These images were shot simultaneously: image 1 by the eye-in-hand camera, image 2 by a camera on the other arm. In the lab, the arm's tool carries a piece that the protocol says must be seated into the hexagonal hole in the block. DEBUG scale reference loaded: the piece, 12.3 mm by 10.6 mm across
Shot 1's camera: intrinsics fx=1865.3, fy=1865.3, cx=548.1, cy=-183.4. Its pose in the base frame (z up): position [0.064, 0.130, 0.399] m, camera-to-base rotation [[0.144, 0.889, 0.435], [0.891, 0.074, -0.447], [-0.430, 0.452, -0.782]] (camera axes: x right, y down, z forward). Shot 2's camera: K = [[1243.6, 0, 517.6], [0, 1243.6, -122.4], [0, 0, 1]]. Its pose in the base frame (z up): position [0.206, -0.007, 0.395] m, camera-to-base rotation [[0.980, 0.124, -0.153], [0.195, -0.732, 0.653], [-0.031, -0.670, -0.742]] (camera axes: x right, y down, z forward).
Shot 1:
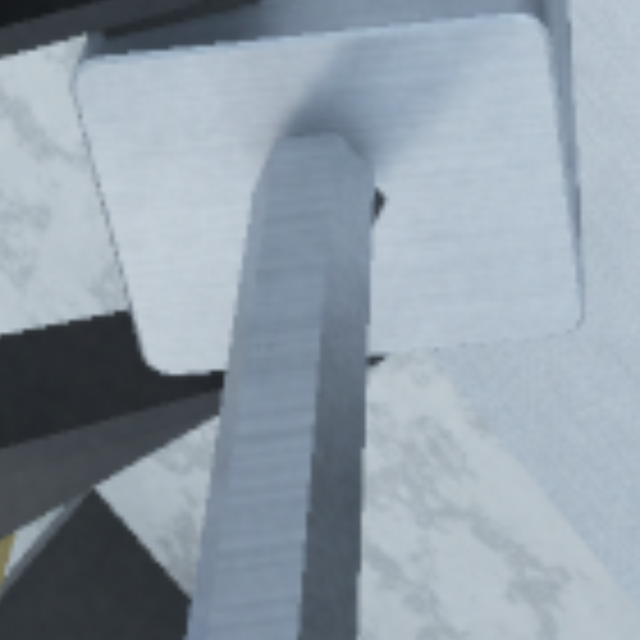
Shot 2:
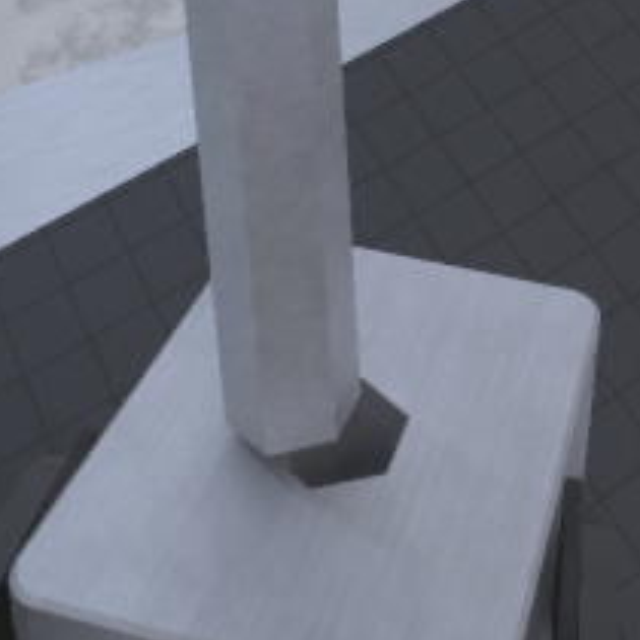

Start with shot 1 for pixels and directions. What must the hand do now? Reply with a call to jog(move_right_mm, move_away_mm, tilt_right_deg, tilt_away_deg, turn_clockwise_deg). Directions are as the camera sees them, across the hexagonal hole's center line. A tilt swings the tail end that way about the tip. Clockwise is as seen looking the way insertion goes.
jog(1.1, 4.0, -2, 6, 0)
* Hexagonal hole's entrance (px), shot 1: [321, 205]
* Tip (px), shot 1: [313, 181]
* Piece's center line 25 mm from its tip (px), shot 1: [299, 333]
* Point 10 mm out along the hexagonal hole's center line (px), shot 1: [312, 269]
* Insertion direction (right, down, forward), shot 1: [-0.02, -0.44, 0.90]
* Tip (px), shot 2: [294, 407]
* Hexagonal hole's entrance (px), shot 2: [337, 430]
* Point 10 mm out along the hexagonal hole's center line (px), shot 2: [337, 343]
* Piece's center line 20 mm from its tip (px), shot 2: [279, 214]
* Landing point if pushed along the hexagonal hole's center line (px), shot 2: [294, 420]
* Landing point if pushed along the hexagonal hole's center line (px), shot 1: [315, 172]
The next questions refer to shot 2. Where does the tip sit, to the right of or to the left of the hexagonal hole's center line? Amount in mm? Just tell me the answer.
3.9 mm left
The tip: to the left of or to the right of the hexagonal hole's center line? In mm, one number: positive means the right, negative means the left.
-3.9
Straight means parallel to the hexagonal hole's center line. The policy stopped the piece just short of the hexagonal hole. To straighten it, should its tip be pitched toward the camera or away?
Its tip should be pitched away from the camera.
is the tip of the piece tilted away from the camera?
no
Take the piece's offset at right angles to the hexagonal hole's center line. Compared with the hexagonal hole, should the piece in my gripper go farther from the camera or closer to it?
It should go closer to the camera.
